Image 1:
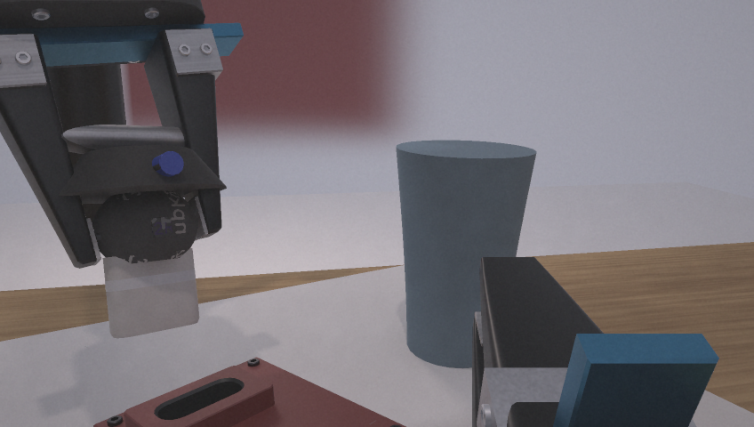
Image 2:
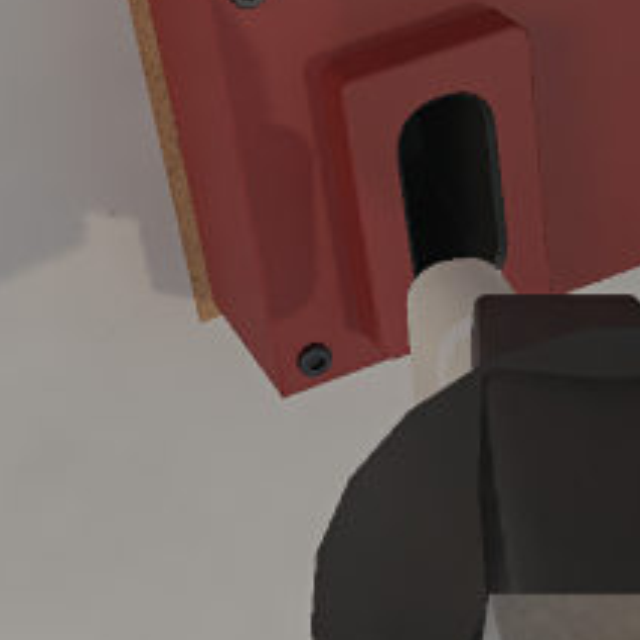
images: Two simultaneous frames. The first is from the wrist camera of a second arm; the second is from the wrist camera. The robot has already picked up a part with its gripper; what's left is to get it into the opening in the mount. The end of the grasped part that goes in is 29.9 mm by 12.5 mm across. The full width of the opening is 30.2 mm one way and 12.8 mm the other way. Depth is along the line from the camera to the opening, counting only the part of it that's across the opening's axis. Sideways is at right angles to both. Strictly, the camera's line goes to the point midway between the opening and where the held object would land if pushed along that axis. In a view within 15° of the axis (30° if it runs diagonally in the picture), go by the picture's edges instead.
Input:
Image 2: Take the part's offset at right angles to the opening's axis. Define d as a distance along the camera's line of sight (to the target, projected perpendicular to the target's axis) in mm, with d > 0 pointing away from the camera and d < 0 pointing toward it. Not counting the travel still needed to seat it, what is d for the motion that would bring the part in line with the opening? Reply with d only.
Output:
1
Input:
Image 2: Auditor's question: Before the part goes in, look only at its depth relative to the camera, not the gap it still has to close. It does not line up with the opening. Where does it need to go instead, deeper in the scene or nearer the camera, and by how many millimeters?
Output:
Deeper in the scene, 1 mm
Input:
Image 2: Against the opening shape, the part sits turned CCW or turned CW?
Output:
CW
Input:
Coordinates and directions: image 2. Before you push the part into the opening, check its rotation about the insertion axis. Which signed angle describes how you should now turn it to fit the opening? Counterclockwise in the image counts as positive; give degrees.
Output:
+5°
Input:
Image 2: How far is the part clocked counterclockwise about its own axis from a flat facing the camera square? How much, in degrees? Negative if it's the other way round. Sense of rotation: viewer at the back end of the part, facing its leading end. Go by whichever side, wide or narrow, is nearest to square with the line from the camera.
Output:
-23
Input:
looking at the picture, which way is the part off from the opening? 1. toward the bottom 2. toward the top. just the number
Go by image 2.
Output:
1
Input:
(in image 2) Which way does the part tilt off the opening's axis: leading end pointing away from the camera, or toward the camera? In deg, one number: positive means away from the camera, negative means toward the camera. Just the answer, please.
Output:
11
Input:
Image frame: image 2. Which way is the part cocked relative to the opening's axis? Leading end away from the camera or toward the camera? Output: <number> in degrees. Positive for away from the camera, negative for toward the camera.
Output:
11
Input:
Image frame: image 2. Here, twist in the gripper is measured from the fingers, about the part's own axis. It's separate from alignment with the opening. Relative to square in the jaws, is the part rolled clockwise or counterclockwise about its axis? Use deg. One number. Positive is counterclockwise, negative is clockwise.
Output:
7
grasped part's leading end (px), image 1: (157,329)
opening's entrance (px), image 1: (201,397)
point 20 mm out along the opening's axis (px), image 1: (194,344)
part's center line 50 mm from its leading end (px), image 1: (143,189)
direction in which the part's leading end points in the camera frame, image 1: [0.11, 0.99, -0.03]
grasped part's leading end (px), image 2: (458,363)
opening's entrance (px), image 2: (453,200)
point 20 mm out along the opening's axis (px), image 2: (527,265)
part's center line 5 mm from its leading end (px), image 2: (469,382)
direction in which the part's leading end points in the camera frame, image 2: [-0.11, -0.40, 0.91]
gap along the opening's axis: 25 mm
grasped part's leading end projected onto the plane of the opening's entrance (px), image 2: (374,274)
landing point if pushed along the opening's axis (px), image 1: (165,393)
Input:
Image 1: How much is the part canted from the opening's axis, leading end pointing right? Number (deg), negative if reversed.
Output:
-1
